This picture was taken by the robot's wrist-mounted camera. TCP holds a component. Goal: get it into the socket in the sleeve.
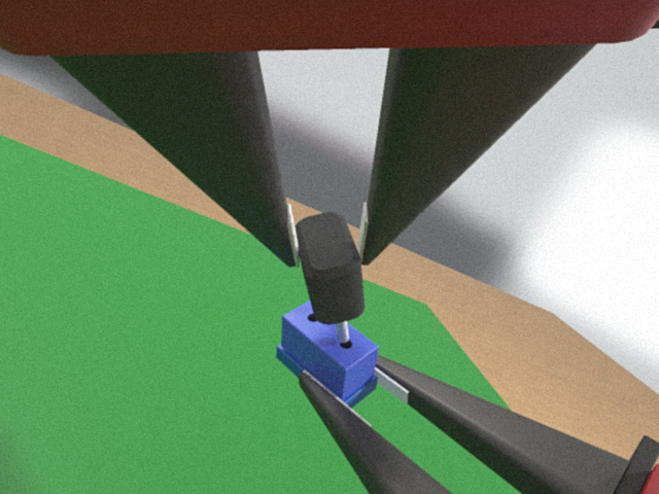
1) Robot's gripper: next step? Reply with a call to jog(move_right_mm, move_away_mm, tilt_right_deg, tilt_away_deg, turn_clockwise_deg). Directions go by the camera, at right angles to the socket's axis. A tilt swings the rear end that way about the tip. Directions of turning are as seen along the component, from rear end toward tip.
jog(-3.0, -4.0, 9, 11, -31)
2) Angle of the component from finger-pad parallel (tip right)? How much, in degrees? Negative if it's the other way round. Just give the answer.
5
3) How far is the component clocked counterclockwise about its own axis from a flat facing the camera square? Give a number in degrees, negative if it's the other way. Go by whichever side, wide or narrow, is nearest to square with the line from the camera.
7
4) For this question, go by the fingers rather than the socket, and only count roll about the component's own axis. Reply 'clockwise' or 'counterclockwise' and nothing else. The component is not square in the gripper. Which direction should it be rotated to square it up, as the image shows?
clockwise
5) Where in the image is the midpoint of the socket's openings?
(329, 330)
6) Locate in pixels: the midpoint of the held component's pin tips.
(337, 319)
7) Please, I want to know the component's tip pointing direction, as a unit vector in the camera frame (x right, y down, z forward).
[0.11, 0.71, 0.69]
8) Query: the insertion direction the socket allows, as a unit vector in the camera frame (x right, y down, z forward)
[-0.07, 0.82, 0.56]
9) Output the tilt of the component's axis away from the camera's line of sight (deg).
37
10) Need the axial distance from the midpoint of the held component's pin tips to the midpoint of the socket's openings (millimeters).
2.5
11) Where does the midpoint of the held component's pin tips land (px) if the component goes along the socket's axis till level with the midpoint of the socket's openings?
(337, 324)
